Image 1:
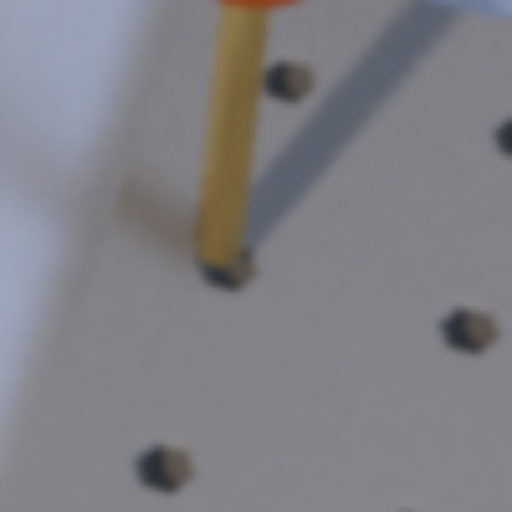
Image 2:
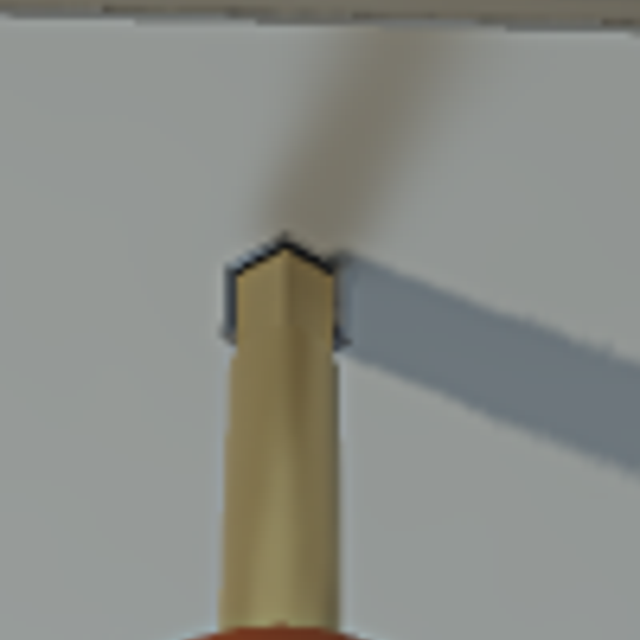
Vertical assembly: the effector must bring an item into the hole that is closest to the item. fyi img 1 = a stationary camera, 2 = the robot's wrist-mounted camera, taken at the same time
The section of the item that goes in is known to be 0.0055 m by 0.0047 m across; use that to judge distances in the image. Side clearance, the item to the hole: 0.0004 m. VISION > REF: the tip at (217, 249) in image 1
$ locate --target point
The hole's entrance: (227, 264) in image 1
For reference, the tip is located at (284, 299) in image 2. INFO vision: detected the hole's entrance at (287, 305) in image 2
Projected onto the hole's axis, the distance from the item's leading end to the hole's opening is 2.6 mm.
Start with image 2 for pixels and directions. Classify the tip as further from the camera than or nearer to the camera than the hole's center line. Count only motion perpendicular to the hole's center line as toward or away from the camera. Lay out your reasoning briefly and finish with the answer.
Image 2: tip at (284, 299), hole at (287, 305)
Image 1: tip at (217, 249), hole at (227, 264)
Let g be the gap along the axis, d the offset away from image 2's camera, and s the offset to the right in image 2
s ≈ -0.2 mm
In image 2 it looks -0.2 mm out along the axis: 0.33 g + 0.95 d = -0.2
In image 1 it looks 1.6 mm out along the axis: 0.55 g - 0.33 d + 0.77 s = 1.6
Solving: g = 2.5 mm, d = -1.1 mm
Answer: Nearer
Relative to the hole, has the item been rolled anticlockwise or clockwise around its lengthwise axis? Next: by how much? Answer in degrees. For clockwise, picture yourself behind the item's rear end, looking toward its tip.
0°
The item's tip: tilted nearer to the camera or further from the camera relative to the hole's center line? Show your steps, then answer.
Tip at (284, 299)
30 mm back along its center line: (281, 558)
If it were straight, that would be at (248, 524)
The difference has a component of 29.5 px further from the camera
At about 21.22 px/mm, that's 29.5 / 21.22 = 1.4 mm
Its rear end leans asin(1.4 / 30) = 3° that way, so its tip points nearer to the camera
Answer: Nearer
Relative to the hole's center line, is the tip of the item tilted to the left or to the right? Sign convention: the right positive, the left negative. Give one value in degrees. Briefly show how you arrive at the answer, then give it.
Tip at (284, 299)
30 mm back along its center line: (281, 558)
If it were straight, that would be at (248, 524)
The difference has a component of 37.9 px to the right
At about 22.39 px/mm, that's 37.9 / 22.39 = 1.7 mm
Its rear end leans asin(1.7 / 30) = 3° that way, so its tip points to the left
Answer: -3
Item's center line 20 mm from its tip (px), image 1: (229, 142)
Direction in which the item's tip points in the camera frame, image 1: [0.04, 0.72, 0.69]
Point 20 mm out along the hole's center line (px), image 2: (265, 446)
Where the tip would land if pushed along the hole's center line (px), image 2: (287, 283)
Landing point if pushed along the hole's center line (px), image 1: (217, 262)
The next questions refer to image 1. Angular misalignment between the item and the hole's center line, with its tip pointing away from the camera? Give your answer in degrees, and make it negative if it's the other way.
-2
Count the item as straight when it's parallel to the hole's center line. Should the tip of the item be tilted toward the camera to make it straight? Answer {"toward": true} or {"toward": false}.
{"toward": false}
